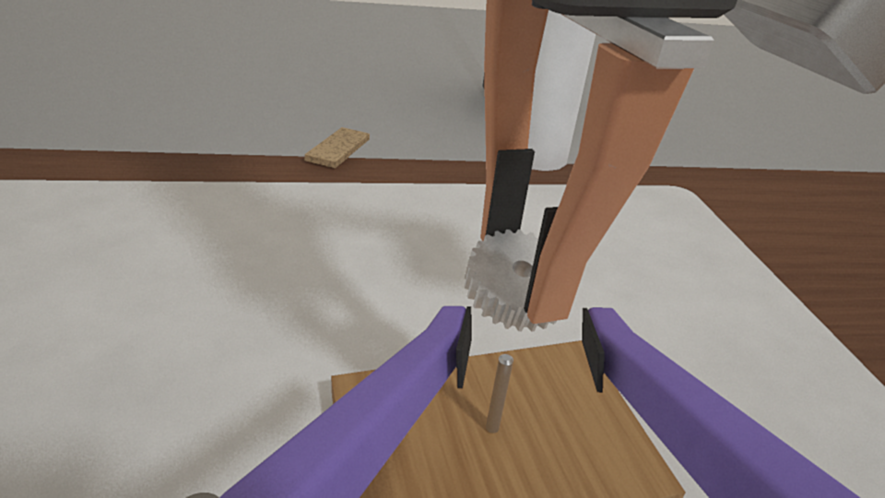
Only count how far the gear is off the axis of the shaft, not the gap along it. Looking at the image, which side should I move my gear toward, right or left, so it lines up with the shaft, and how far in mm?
Right, 1.4 mm
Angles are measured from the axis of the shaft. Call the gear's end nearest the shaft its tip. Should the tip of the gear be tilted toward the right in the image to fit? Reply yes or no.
yes
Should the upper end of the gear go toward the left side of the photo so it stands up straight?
Yes
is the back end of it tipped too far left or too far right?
right
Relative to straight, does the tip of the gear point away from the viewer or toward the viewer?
away
